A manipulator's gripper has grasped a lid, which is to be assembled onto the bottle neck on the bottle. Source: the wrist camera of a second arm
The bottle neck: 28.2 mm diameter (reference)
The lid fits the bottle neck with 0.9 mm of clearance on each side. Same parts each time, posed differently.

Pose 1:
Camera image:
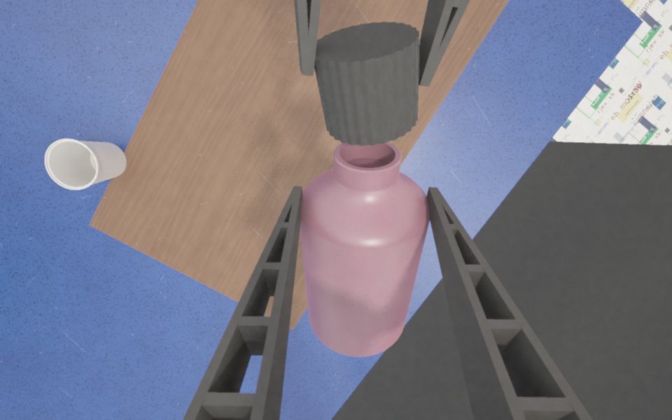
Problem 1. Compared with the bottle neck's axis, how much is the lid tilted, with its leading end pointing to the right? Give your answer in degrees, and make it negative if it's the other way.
8
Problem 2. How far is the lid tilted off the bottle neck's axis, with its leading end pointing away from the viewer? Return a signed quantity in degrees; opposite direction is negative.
6
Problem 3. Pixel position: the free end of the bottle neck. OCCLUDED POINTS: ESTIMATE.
(367, 153)
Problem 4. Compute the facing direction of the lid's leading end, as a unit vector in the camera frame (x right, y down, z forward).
[0.16, 0.71, 0.69]

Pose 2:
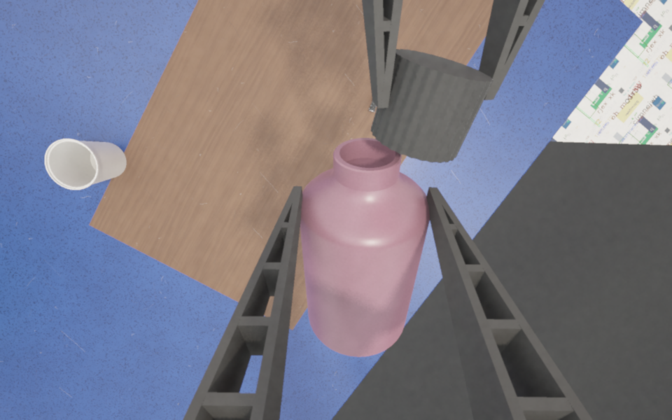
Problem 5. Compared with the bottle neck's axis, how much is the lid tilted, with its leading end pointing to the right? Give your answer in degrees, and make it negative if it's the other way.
-12
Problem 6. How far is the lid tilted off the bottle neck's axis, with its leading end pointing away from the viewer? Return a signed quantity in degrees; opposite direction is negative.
-6
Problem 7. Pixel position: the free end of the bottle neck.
(367, 153)
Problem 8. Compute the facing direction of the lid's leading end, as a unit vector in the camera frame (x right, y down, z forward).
[-0.22, 0.79, 0.57]

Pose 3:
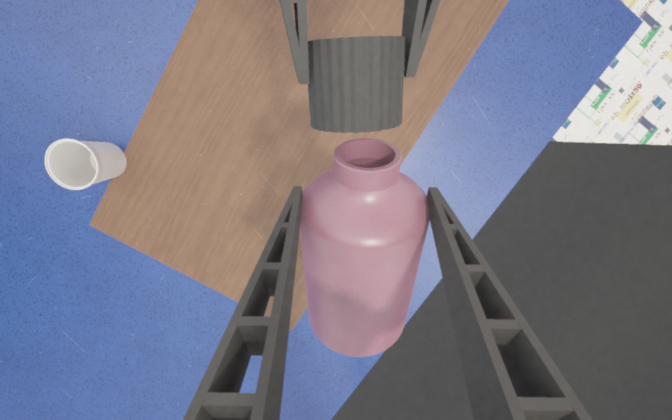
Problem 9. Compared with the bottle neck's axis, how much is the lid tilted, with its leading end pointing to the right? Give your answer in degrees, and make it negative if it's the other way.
4
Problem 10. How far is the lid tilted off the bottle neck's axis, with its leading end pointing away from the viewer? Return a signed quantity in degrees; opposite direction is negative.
-15
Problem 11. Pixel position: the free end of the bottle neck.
(367, 153)
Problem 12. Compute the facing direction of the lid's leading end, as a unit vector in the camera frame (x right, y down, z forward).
[0.04, 0.91, 0.42]

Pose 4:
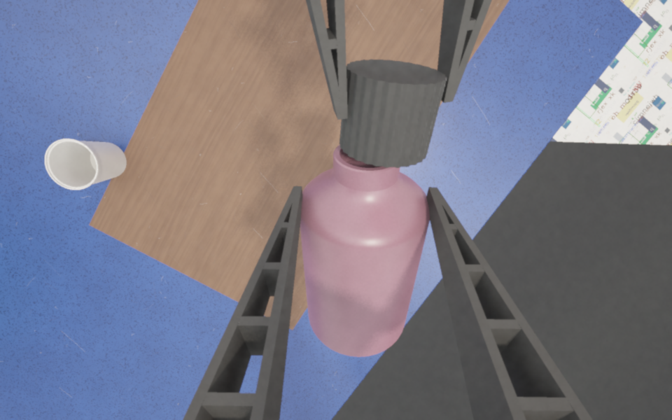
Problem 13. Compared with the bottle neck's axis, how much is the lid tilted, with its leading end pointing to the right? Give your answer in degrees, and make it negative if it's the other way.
-4
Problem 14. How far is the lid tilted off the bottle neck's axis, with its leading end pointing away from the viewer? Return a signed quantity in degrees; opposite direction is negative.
-4
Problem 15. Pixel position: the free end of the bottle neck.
(367, 153)
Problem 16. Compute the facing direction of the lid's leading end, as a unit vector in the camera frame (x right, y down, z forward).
[-0.07, 0.81, 0.58]

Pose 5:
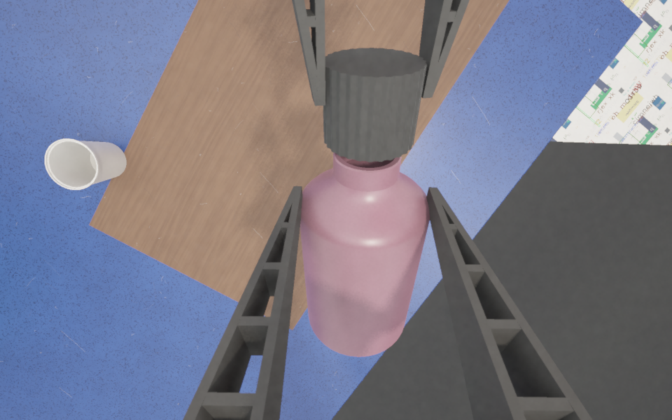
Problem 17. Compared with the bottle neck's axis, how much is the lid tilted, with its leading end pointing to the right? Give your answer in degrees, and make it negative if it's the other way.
0
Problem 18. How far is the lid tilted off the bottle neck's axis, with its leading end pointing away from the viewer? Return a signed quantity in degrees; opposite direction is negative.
0
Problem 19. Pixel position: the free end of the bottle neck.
(367, 153)
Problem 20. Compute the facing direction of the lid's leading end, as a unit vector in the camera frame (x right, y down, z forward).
[0.00, 0.77, 0.63]

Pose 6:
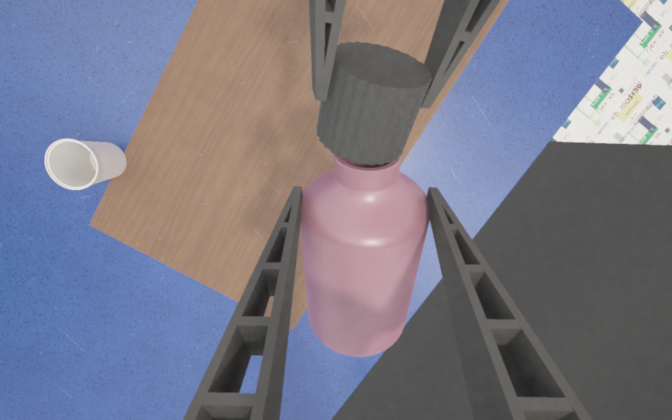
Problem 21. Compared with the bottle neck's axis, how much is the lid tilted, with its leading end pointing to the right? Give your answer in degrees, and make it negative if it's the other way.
-11
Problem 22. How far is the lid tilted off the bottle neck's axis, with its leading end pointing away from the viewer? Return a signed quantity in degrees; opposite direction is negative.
5
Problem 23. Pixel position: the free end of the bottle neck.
(367, 153)
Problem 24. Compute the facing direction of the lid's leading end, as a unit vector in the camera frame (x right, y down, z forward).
[-0.18, 0.69, 0.70]
